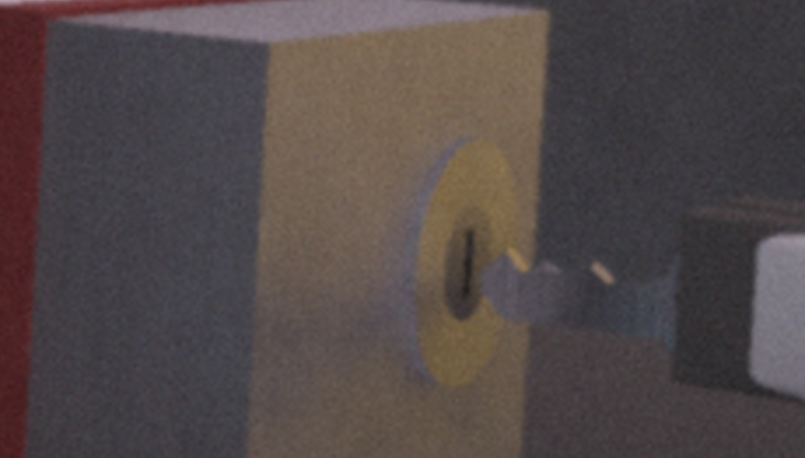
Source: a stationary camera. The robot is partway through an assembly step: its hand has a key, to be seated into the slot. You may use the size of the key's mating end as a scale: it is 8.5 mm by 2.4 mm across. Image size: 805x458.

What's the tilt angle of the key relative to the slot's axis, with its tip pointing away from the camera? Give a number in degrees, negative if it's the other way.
-2.9
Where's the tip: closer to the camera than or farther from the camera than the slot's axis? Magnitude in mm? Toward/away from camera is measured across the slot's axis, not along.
closer, 1.2 mm
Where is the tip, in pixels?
(484, 279)
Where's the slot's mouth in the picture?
(468, 263)
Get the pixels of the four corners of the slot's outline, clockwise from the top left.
(465, 229), (474, 226), (470, 296), (461, 299)
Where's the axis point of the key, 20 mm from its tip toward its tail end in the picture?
(640, 299)
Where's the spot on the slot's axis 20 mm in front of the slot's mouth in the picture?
(619, 283)
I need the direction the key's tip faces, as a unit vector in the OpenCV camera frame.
[-0.92, -0.07, 0.39]
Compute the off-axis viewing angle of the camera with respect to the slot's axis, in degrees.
66.9°
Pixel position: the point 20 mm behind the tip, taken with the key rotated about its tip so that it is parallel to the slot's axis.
(637, 301)
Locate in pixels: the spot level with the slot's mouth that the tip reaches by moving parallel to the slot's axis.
(462, 276)
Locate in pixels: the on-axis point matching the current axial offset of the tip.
(490, 266)
